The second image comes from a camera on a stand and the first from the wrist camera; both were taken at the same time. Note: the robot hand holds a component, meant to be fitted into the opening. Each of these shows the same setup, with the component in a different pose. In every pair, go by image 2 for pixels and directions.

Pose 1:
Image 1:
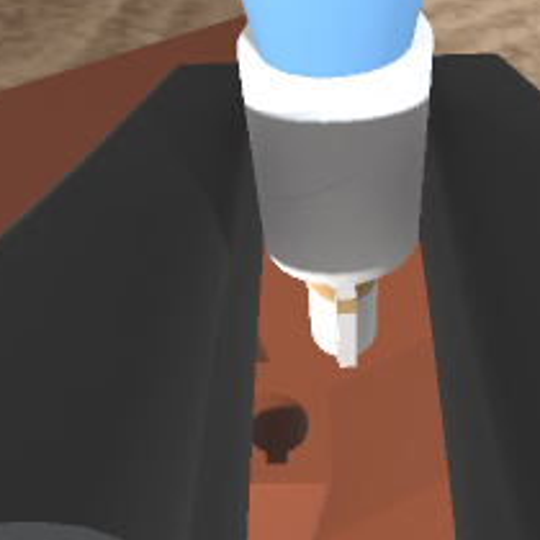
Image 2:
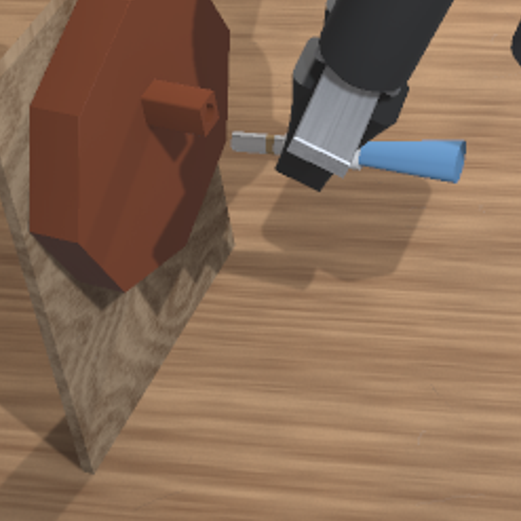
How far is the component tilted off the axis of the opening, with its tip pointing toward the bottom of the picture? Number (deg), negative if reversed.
6

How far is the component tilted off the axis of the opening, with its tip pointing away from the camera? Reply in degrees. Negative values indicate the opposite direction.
-4

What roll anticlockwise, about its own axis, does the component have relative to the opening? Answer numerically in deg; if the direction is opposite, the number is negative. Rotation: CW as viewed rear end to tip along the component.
2

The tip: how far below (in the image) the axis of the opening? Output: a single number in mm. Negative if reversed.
6.7

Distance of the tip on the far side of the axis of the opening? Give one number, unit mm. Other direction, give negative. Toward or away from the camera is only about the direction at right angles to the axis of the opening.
-0.6

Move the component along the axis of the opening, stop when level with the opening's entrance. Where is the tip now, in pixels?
(204,135)

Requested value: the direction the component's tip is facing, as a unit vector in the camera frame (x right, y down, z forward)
[-0.96, -0.04, 0.28]

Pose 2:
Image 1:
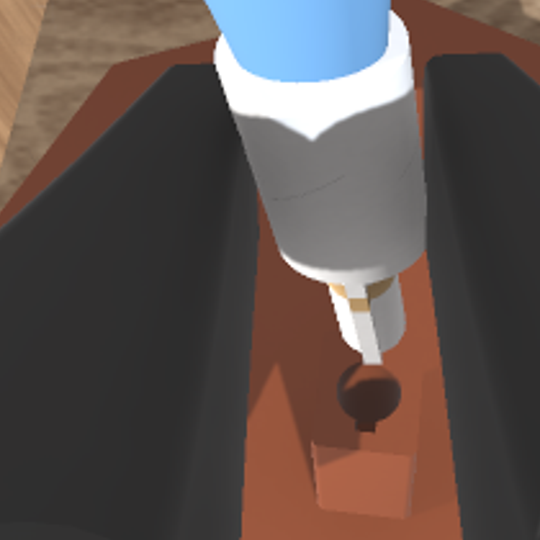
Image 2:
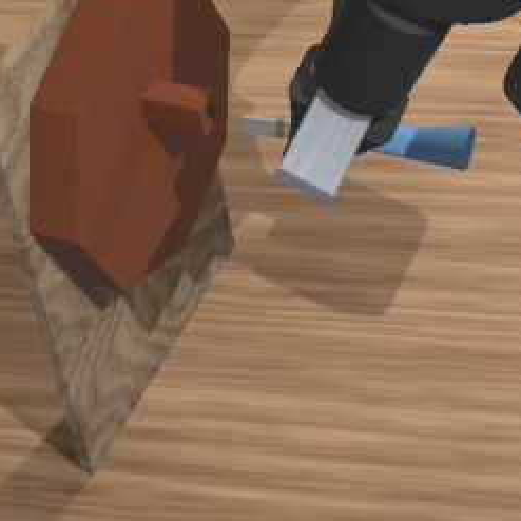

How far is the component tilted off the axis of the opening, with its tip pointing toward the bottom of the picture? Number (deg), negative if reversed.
5

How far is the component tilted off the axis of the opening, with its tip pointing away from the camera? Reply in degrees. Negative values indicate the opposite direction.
-3

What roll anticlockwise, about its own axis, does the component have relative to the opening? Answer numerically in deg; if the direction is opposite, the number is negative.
5

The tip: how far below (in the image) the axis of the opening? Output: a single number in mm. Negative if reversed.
1.2

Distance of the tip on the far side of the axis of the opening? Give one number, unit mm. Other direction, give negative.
0.9

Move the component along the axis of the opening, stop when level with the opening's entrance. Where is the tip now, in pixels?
(210,117)

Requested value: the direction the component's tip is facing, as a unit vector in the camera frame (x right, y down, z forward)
[-0.95, -0.06, 0.30]

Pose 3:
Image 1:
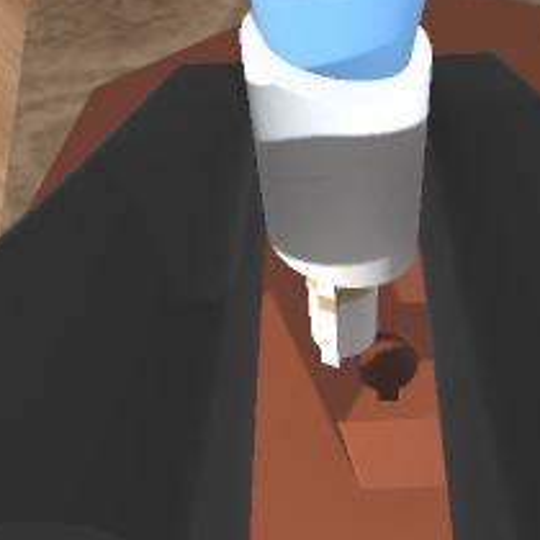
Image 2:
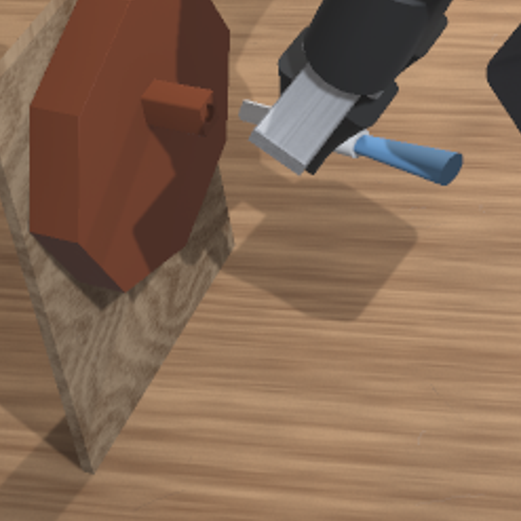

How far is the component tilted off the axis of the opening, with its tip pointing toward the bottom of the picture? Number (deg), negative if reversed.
-4

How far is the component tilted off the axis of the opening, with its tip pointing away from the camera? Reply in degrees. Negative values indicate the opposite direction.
4

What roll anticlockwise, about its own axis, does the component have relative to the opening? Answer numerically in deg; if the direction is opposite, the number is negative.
-20

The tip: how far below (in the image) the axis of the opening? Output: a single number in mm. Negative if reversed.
-2.6

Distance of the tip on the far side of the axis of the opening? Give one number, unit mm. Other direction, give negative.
1.2

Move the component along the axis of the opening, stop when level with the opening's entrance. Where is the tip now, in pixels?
(213,105)

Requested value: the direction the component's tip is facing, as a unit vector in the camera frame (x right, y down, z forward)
[-0.88, -0.19, 0.43]

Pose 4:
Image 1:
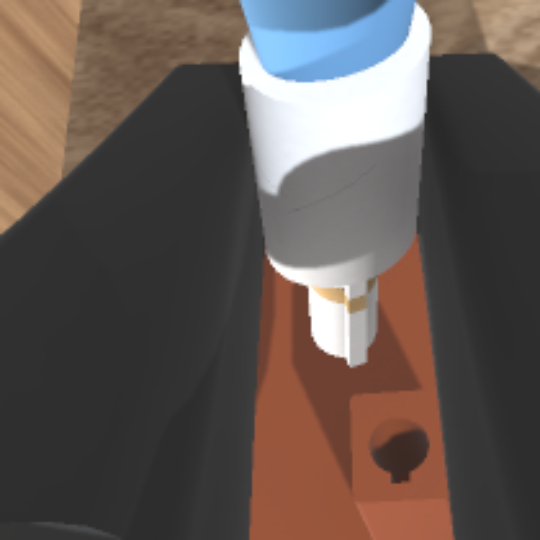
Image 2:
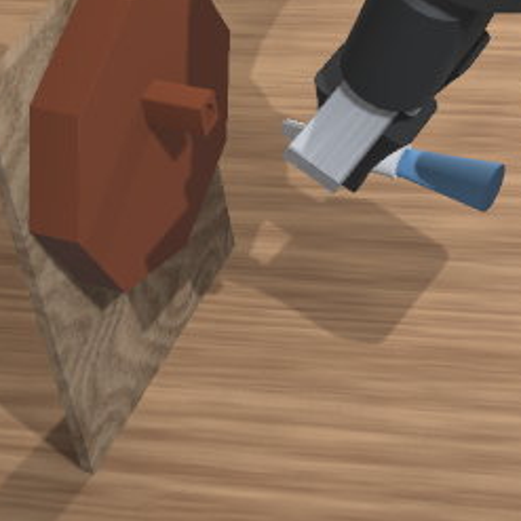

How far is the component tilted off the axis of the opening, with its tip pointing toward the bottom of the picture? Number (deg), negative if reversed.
-4

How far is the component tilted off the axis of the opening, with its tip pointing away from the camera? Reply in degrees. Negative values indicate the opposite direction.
7

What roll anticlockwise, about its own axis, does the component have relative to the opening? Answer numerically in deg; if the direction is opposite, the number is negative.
17

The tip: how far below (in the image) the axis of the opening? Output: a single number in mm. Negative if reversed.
-0.2

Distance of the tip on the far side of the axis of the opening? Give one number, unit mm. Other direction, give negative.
2.0

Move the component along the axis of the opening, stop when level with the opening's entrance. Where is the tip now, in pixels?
(212,113)

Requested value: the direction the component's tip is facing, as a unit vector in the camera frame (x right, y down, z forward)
[-0.86, -0.18, 0.48]

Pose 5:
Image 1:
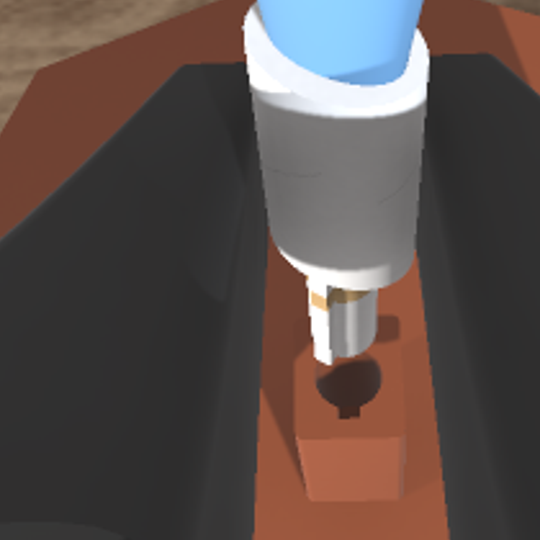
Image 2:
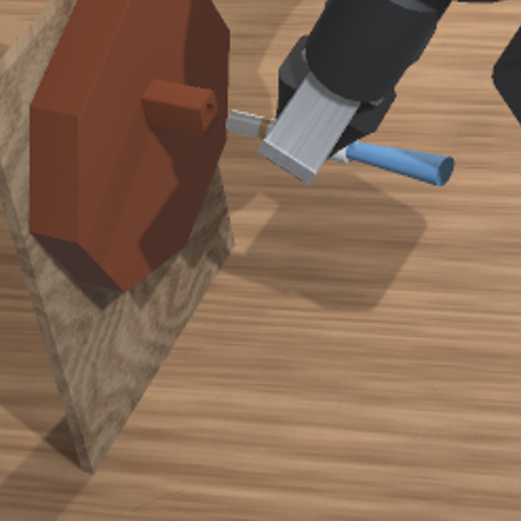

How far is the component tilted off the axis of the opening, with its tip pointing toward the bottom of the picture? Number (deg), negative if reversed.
-2

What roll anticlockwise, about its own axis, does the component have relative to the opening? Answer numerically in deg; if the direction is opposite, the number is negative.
-30

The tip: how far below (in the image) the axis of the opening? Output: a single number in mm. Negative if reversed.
1.2

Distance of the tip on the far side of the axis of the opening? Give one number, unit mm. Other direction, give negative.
1.4

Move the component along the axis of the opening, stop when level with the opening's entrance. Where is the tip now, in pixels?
(210,118)

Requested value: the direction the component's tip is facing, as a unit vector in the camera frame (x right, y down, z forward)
[-0.92, -0.16, 0.36]

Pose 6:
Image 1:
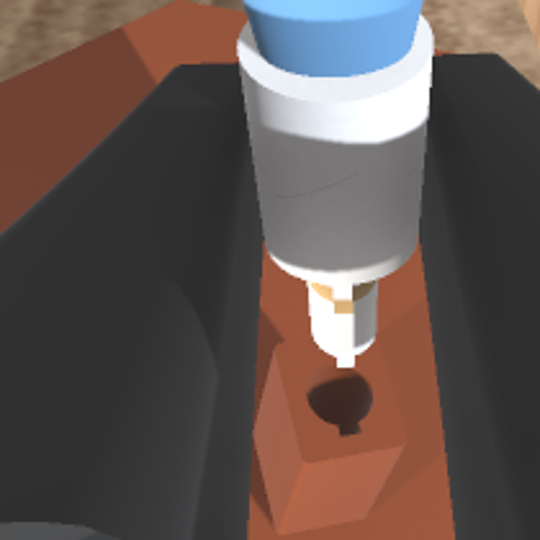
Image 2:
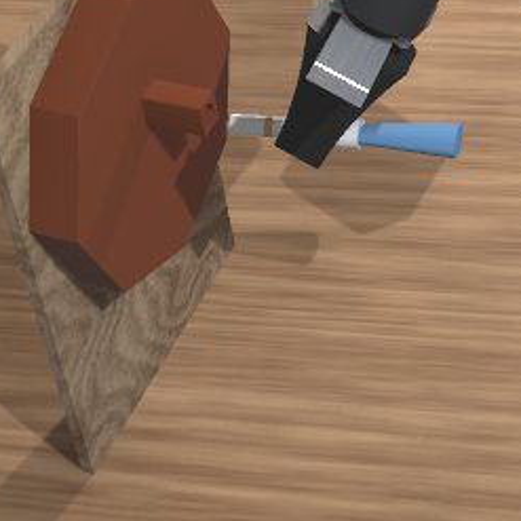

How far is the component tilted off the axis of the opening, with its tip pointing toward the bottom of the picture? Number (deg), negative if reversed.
7

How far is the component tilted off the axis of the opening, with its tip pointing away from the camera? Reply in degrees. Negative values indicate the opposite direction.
-7

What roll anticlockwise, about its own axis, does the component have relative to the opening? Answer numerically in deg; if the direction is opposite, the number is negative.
-13

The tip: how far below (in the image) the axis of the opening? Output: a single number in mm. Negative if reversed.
2.1

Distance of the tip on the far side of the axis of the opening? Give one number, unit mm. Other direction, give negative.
2.1

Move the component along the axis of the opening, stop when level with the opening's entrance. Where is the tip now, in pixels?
(211,121)

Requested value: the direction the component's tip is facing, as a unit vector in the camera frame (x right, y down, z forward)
[-0.97, -0.04, 0.22]
